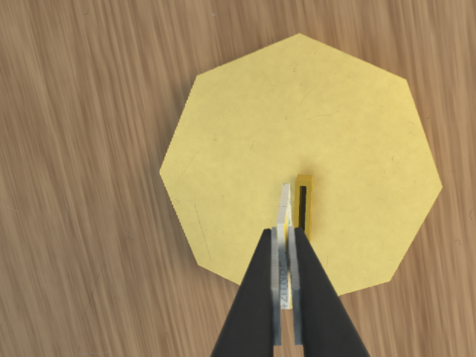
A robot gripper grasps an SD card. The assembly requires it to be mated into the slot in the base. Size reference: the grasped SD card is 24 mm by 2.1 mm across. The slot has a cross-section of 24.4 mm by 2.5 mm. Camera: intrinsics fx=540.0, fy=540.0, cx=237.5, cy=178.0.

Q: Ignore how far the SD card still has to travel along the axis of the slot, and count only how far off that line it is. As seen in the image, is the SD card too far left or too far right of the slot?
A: Too far left
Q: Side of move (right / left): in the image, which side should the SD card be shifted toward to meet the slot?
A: Right
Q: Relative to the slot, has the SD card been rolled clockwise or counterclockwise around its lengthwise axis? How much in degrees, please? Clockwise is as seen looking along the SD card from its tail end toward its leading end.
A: counterclockwise, 4 degrees
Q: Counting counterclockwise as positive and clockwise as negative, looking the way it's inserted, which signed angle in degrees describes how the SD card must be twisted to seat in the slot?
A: -4°
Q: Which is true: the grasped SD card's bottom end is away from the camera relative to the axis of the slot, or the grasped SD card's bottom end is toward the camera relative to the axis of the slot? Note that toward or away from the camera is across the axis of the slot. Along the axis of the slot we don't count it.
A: toward
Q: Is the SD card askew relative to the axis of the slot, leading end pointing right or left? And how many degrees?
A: left, 4 degrees
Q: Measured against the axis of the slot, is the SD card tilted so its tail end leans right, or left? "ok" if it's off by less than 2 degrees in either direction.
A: right
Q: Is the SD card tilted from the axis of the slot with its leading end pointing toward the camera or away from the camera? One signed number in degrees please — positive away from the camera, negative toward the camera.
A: -4
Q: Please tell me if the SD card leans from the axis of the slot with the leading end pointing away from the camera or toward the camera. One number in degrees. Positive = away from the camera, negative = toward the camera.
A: -4
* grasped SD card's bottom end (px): [288, 219]
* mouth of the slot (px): [302, 216]
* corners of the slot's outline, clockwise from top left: [299, 185], [306, 186], [304, 247], [297, 246]
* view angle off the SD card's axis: 22 degrees
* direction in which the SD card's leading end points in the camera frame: [0.13, -0.31, 0.94]
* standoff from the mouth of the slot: 3.95 cm
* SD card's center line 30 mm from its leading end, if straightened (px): [276, 254]
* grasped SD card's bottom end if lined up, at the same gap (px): [292, 252]
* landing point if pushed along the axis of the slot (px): [298, 189]
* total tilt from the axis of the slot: 6 degrees
